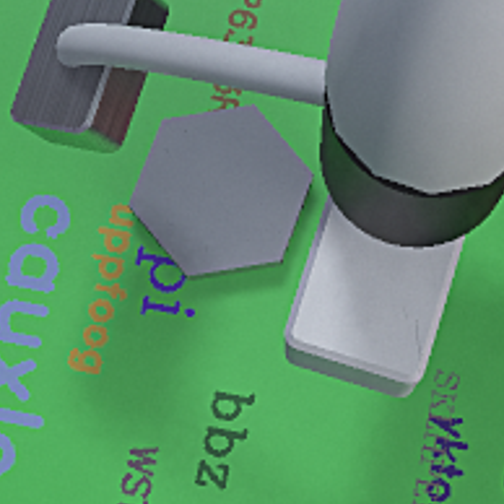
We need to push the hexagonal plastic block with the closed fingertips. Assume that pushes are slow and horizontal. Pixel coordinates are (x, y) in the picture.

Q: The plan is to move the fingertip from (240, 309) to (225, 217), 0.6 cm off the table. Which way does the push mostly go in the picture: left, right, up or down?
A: up

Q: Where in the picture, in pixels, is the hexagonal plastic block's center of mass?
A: (221, 192)

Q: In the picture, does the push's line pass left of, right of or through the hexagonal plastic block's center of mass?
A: Through it

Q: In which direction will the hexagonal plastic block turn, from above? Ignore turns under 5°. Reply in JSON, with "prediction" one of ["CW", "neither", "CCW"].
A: {"prediction": "neither"}
